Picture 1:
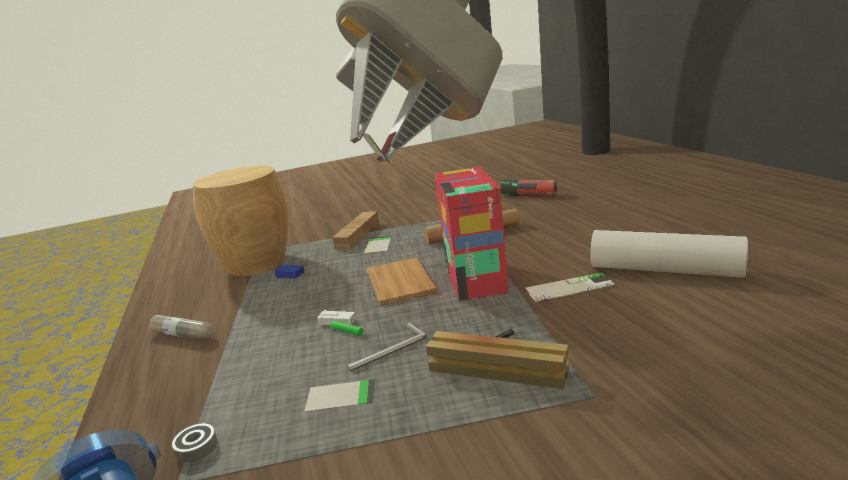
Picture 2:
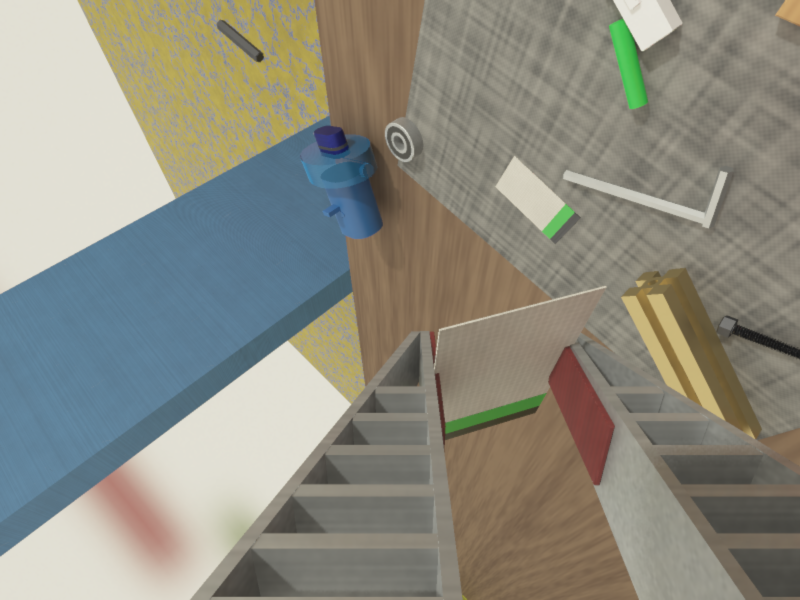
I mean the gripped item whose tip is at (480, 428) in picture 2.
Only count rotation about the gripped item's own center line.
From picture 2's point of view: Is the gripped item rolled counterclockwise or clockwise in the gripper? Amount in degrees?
counterclockwise, 17°

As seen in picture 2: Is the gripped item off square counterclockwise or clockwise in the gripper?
counterclockwise

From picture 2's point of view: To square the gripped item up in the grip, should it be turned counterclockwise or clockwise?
clockwise
